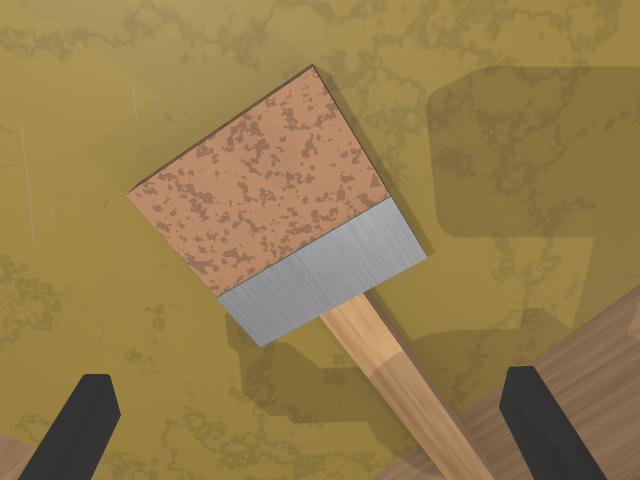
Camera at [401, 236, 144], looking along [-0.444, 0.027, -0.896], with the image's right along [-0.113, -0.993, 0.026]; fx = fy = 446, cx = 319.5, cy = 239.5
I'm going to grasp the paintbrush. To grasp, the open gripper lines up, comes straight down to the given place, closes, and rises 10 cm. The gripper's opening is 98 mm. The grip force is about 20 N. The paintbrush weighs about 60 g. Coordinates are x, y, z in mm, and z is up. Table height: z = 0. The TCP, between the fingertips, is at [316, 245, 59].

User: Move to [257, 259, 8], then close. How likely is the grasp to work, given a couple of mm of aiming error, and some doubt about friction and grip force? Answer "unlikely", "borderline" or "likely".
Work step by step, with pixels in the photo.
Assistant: Open fingertips: [175, 410] and [411, 405]
Their height above the table: 8 mm
Way in: a finger hits the paintbrush at [412, 423].
Answer: unlikely
